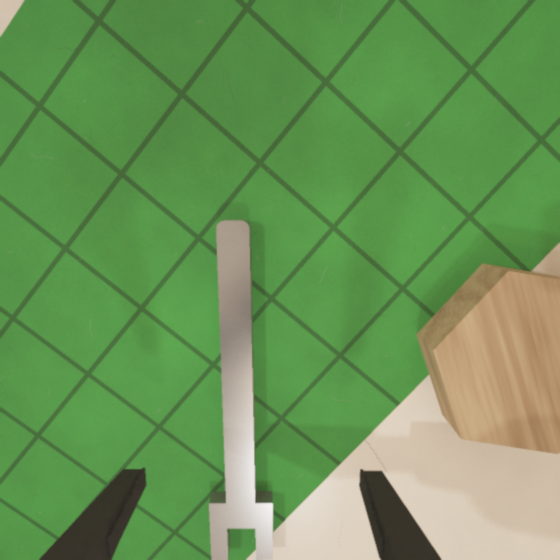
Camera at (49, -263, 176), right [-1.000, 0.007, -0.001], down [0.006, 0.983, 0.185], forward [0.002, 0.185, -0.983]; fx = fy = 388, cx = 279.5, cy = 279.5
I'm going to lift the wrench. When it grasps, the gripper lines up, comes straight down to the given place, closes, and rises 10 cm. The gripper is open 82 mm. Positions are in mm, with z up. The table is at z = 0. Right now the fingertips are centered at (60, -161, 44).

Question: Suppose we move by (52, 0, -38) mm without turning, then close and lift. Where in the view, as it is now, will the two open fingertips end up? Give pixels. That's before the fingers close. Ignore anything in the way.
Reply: (66, 422) and (236, 423)

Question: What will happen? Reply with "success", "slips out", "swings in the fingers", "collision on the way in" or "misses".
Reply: collision on the way in

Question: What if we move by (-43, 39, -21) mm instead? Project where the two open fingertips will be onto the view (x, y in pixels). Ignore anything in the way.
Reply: (261, 519) and (440, 520)

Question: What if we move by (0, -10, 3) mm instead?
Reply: (141, 456) and (361, 457)

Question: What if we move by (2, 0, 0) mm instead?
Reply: (139, 476) and (353, 477)
